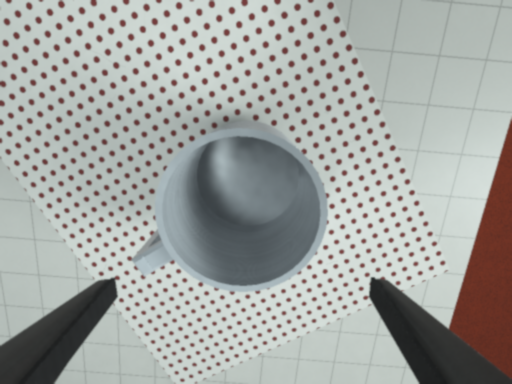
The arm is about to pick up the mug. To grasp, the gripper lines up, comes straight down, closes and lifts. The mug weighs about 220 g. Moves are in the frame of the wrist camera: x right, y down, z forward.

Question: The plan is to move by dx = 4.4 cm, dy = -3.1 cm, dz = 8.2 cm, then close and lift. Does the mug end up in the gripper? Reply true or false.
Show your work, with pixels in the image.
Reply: Open fingertips: [257, 189] and [392, 189]
Their height above the table: 5.1 cm
Way in: clear.
The fingers overlap it by 3.5 cm from their tips.
Width at the pads: 0.2 cm
Once gripped, the pads press on it head-on.
Weight: about 220 g
Center of mass: [237, 194], 4.4 cm horizontally from the middle of where it's gripped
The pads can hold that.
Answer: true

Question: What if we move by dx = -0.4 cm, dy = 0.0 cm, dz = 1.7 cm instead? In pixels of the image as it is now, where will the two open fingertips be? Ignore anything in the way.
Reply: [127, 272] and [340, 272]

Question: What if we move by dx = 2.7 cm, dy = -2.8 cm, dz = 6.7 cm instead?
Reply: [225, 194] and [372, 193]
